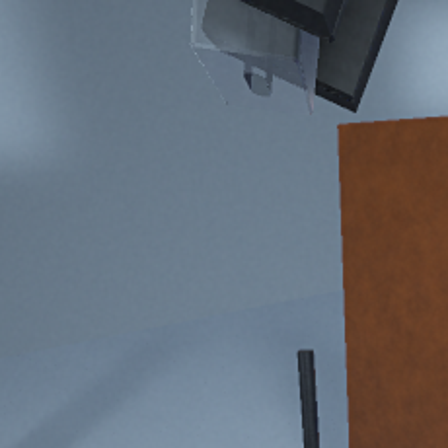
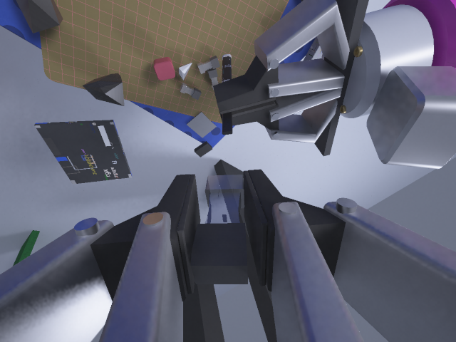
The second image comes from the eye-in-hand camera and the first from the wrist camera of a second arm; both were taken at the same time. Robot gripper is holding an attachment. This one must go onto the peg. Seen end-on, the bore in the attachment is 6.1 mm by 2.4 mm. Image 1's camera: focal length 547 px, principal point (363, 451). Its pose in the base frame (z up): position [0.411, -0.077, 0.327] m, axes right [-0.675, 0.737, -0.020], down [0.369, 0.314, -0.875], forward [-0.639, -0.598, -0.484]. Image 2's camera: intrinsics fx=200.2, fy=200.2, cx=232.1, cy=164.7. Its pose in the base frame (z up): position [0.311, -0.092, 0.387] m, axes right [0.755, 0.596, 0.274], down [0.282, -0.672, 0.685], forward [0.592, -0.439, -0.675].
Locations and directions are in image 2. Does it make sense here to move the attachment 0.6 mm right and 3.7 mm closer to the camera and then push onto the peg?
No. Tilt the attachment's rear end 3.0° right and 9.4° farther from the camera, pivoting on its leading end. Roll it 4.2° counterclockwise, as seen from its rear end. Then make that move, and push it straight on.
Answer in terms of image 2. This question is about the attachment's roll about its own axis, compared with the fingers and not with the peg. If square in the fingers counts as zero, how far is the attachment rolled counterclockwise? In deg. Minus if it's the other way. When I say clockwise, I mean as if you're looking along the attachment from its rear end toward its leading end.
3.0
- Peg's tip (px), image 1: (305, 350)
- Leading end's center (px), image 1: (257, 85)
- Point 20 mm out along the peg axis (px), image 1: (294, 181)
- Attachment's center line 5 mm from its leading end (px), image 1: (261, 36)
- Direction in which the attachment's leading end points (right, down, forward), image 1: [-0.13, 0.97, 0.21]
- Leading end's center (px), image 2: (226, 184)
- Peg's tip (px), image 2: (227, 133)
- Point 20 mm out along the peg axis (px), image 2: (227, 160)
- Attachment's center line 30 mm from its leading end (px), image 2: (221, 250)
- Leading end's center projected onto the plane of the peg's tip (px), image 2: (226, 138)
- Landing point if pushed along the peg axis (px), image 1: (278, 351)
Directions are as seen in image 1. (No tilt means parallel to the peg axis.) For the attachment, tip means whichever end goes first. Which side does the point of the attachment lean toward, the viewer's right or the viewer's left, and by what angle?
The viewer's left, 9.9°
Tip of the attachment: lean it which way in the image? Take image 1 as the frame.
Right
